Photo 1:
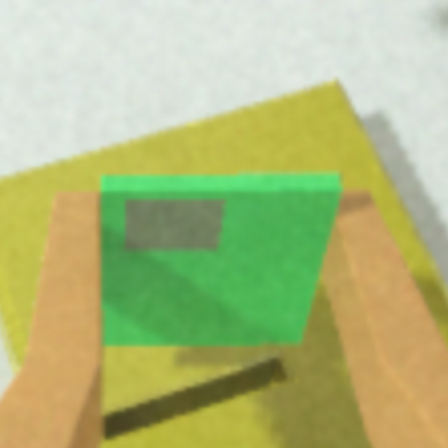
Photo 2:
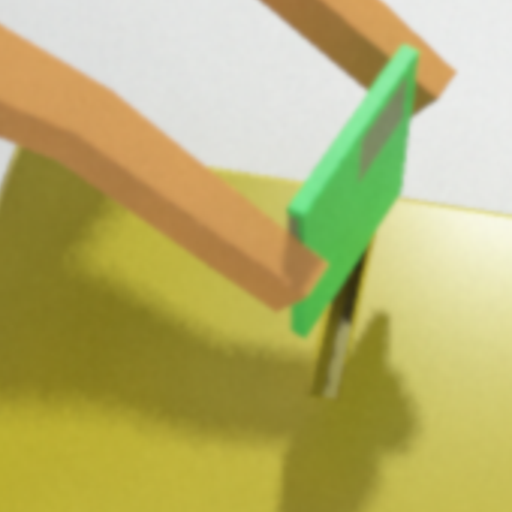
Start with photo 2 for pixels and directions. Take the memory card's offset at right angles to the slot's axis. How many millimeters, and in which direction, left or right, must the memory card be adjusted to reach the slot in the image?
1.4 mm, left
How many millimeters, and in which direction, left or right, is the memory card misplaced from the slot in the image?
1.4 mm, right
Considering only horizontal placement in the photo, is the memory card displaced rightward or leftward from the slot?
It's displaced rightward.
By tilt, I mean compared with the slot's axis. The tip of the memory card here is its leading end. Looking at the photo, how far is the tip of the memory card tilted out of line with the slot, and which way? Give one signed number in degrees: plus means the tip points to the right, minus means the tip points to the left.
-4°
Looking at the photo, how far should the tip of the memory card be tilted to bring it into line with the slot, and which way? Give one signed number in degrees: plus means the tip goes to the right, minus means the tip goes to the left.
4°
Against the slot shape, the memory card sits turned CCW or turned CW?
CW
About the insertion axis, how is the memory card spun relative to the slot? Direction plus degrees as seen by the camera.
CW 19°
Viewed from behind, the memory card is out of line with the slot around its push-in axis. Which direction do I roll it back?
Counterclockwise
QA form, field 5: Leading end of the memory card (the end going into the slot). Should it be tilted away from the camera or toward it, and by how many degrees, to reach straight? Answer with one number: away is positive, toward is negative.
-3°
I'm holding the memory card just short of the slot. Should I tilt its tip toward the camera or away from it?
Toward the camera.
